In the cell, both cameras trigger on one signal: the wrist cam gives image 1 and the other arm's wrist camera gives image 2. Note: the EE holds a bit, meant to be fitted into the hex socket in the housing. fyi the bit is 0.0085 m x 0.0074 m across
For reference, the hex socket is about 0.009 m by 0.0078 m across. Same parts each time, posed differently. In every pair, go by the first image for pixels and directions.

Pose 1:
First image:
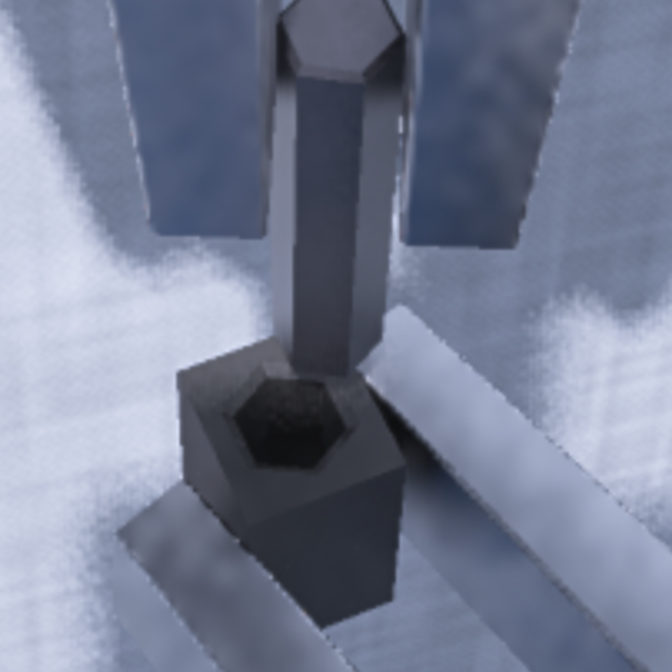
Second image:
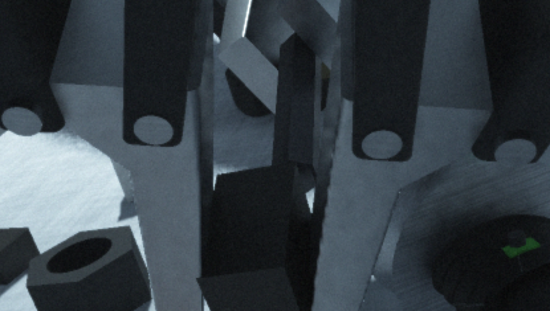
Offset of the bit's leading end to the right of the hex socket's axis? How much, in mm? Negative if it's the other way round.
2.6
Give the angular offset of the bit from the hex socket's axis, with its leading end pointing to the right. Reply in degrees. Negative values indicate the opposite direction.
0
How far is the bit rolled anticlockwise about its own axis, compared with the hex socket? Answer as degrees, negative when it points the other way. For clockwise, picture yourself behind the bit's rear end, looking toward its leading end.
-3
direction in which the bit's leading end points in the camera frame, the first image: [-0.01, 0.54, 0.84]

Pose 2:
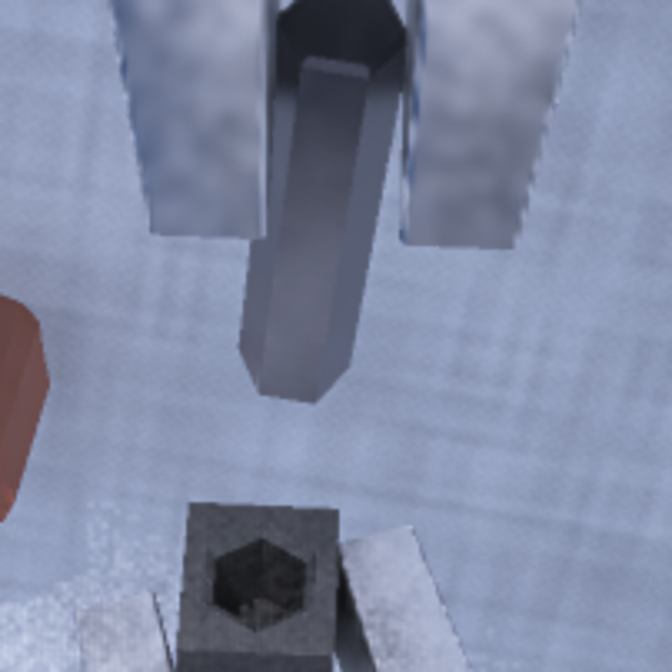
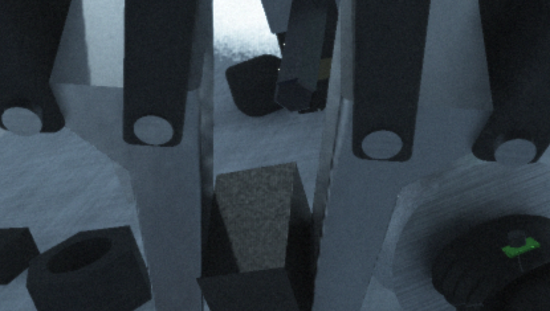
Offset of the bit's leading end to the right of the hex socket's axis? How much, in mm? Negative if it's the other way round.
2.4
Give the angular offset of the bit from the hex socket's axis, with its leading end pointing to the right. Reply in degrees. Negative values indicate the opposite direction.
-4
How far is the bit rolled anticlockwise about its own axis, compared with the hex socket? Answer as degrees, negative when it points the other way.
24
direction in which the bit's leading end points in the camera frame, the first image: [-0.08, 0.60, 0.80]

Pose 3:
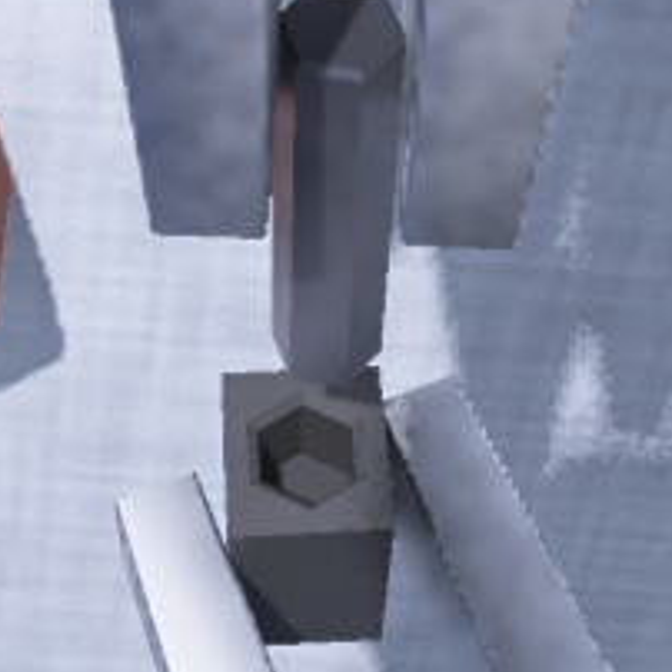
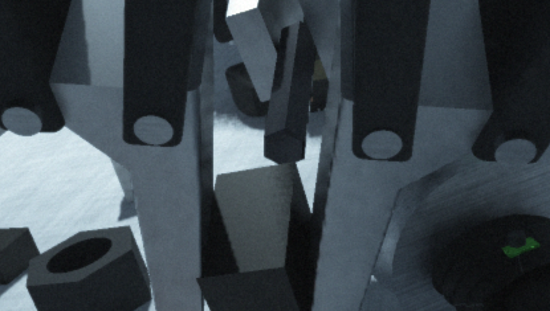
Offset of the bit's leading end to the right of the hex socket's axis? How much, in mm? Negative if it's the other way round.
1.2
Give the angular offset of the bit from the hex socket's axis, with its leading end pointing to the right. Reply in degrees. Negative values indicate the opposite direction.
0
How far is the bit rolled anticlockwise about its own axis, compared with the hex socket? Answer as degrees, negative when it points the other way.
15
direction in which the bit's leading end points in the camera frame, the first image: [-0.01, 0.56, 0.83]

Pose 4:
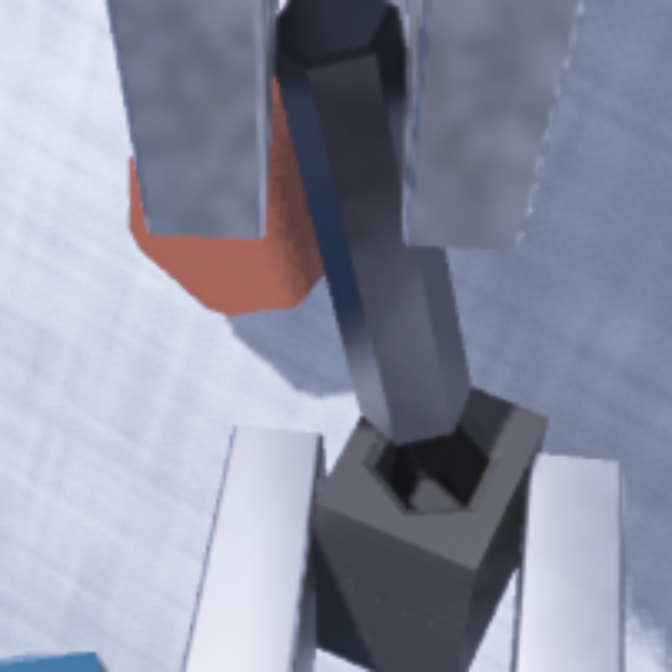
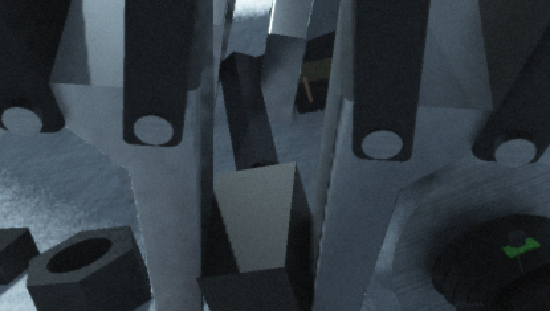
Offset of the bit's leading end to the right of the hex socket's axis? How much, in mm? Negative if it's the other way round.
-1.7
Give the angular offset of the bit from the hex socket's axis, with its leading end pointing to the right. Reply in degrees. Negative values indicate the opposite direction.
12
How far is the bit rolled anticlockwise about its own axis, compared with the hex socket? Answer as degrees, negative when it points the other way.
4
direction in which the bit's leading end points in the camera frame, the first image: [0.17, 0.68, 0.71]

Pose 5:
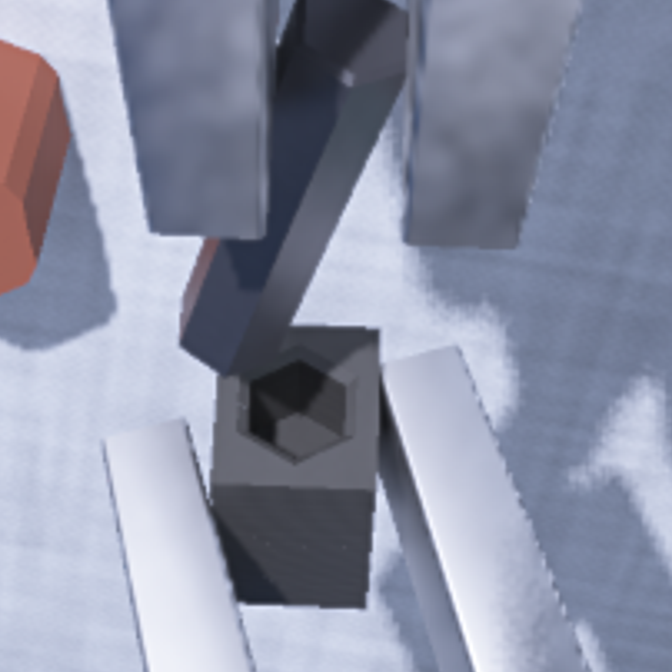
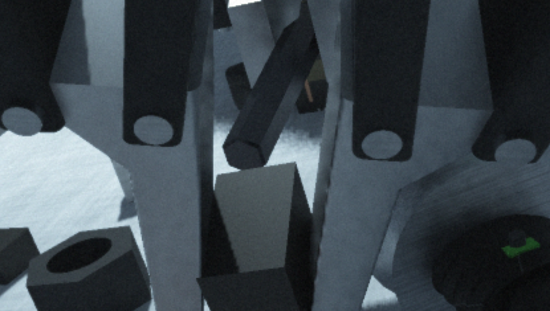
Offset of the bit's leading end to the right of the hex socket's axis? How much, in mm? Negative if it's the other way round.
-5.4
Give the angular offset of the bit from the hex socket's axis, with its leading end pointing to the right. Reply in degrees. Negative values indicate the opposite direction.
-13
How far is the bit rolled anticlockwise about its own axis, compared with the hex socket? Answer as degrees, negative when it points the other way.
0
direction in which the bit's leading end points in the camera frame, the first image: [-0.22, 0.53, 0.81]
